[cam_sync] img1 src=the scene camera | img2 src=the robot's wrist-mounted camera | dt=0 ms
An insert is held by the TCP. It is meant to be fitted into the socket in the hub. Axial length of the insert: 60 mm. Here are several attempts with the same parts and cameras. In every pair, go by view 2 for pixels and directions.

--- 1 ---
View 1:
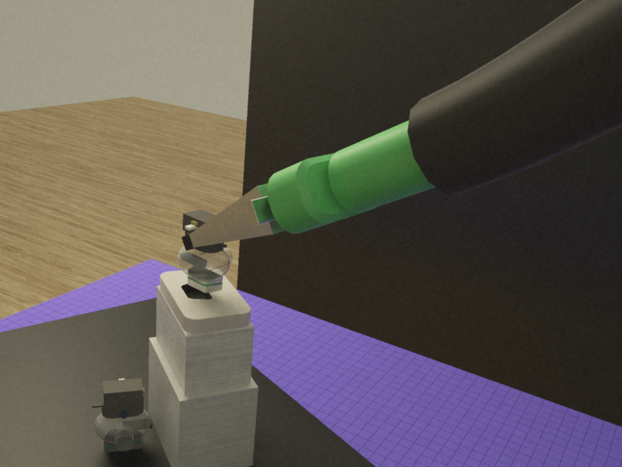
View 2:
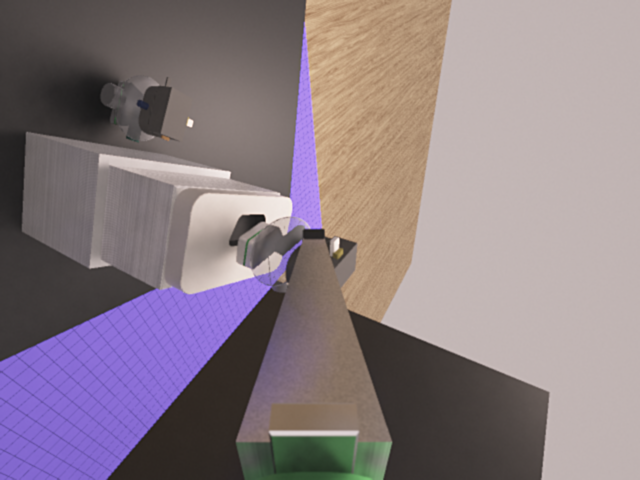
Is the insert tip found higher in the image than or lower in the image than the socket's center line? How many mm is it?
6 mm lower

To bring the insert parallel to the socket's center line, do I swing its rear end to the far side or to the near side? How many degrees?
0.1° to the far side

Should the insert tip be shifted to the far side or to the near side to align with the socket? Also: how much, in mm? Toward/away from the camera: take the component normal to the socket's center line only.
3 mm to the far side

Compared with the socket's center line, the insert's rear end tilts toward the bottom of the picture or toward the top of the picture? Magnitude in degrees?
0.3° up

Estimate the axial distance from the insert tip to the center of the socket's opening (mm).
6

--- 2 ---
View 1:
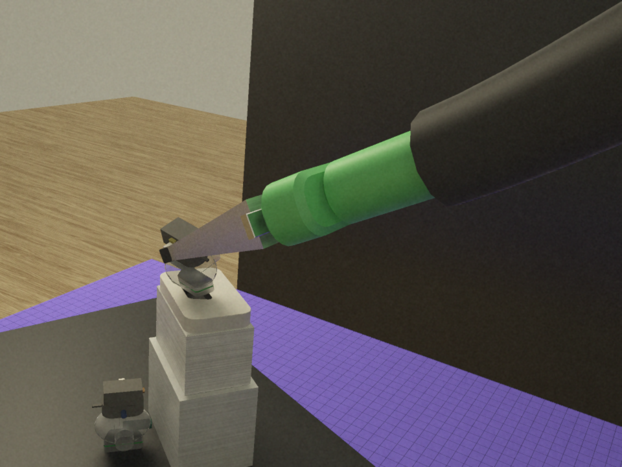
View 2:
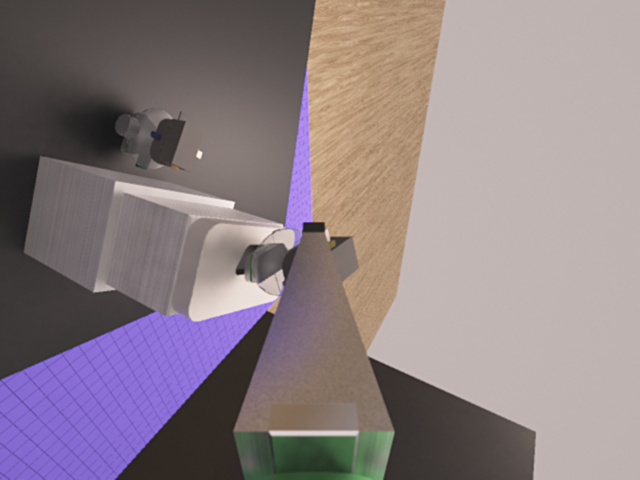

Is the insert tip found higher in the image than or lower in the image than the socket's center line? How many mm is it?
0 mm

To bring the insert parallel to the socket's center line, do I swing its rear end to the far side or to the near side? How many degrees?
17.7° to the far side

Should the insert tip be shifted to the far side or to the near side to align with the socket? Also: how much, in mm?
1 mm to the far side

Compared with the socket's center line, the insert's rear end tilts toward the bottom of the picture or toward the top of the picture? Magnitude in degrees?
11.7° up

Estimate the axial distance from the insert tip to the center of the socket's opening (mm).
4

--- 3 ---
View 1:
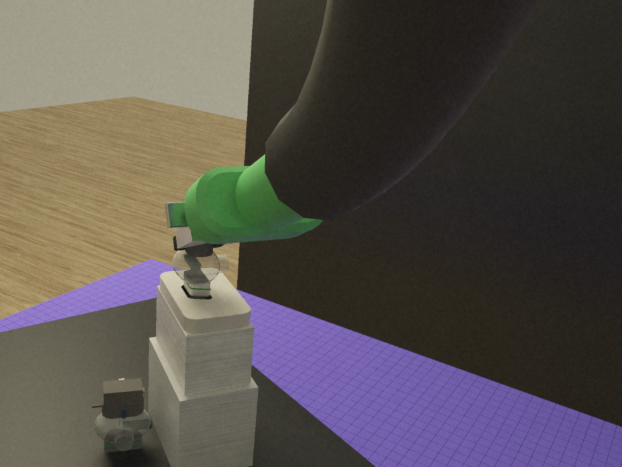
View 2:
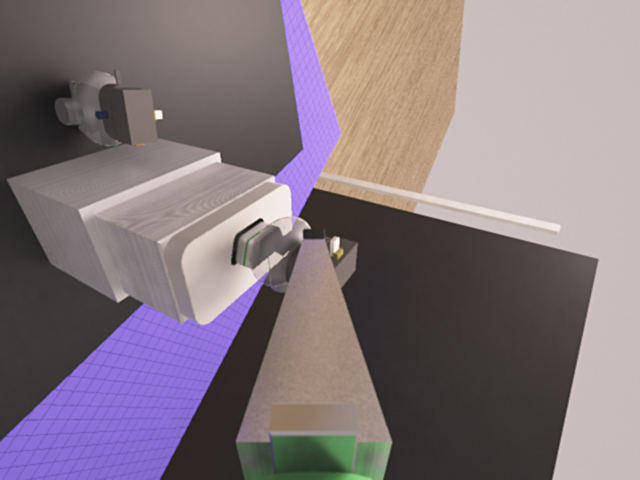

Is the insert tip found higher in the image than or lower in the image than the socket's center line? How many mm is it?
0 mm

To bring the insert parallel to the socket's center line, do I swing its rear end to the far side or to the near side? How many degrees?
0.0°

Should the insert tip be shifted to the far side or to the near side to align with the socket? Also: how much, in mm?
0 mm

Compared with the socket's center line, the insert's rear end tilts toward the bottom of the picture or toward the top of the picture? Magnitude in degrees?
0.0°

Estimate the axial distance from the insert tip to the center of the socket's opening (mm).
1
